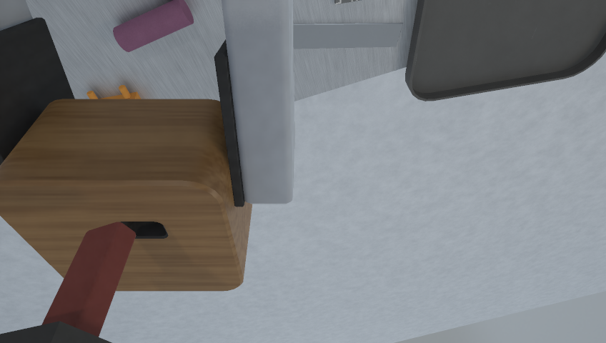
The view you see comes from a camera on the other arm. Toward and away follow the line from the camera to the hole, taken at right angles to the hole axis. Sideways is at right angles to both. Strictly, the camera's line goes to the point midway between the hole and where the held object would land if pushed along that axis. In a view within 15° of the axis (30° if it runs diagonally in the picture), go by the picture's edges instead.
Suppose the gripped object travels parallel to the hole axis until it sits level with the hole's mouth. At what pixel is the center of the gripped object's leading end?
(125, 200)
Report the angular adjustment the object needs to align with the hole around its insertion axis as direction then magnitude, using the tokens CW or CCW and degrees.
CW 24
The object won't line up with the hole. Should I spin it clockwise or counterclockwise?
Spin it 24° clockwise.
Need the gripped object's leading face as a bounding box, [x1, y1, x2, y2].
[84, 220, 138, 244]
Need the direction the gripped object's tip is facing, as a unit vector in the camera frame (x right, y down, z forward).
[0.00, -0.73, 0.68]
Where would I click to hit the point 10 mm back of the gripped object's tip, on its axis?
(74, 319)
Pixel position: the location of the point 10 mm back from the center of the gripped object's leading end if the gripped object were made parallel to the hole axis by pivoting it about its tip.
(74, 319)
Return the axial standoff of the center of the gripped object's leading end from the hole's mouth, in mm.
4.9 mm
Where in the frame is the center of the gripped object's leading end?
(111, 232)
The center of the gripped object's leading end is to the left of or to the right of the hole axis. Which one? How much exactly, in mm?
Left, 3.3 mm
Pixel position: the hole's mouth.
(142, 230)
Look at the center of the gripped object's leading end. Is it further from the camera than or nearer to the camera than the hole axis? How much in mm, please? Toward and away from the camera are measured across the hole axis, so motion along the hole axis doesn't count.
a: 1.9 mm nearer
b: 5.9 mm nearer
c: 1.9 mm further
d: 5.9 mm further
b
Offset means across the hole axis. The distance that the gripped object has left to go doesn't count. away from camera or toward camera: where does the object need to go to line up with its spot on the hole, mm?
away from camera, 5.9 mm
